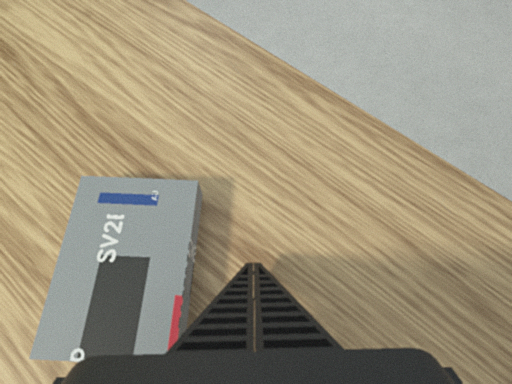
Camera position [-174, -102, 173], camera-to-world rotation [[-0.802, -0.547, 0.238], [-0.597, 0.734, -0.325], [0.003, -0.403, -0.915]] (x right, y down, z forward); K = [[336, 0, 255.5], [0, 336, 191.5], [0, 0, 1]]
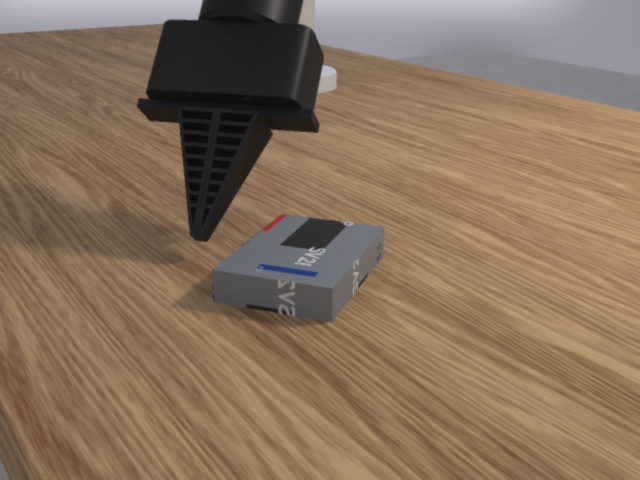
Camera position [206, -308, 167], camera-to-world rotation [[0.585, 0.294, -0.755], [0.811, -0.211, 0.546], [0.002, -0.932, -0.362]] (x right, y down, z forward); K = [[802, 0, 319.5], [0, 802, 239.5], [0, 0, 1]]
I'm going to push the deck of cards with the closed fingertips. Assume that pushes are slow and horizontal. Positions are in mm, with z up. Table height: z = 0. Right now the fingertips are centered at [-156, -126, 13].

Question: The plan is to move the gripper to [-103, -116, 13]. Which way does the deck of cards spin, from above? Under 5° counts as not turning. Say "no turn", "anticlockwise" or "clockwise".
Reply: anticlockwise
